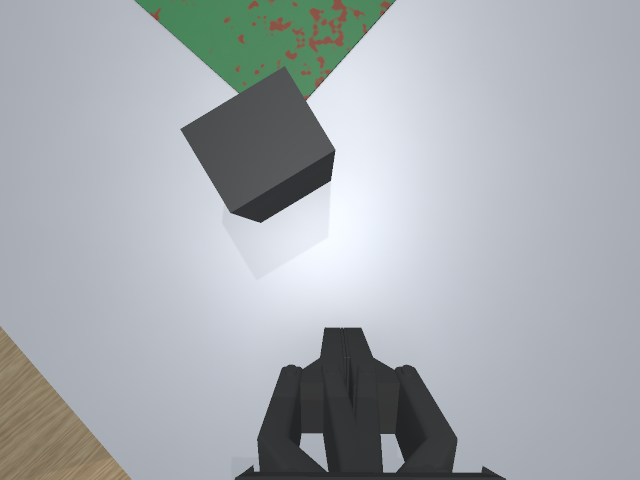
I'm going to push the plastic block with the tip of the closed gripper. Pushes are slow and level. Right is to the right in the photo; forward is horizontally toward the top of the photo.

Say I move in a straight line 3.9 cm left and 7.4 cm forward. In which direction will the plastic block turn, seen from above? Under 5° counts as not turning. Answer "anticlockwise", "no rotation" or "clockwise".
clockwise
